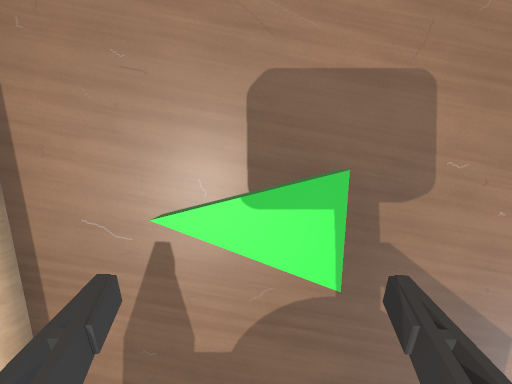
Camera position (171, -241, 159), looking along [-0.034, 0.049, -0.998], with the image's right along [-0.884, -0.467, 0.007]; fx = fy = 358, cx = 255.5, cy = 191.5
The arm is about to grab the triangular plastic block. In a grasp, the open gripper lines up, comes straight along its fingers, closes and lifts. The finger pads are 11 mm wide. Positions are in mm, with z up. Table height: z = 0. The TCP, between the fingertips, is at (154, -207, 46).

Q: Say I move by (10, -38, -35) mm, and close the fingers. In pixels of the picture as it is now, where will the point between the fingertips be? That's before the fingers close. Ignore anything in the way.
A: (274, 168)

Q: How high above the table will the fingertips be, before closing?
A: 11 mm

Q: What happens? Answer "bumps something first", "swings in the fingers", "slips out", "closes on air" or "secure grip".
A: slips out

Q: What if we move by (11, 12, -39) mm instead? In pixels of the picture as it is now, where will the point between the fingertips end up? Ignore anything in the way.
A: (218, 270)

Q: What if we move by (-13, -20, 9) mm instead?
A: (324, 259)

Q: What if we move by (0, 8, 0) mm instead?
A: (241, 309)

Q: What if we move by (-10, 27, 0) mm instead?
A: (241, 374)

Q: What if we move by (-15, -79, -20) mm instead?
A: (390, 101)

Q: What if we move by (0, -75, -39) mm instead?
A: (335, 102)

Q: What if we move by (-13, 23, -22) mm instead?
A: (255, 338)

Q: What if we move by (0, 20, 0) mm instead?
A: (223, 342)
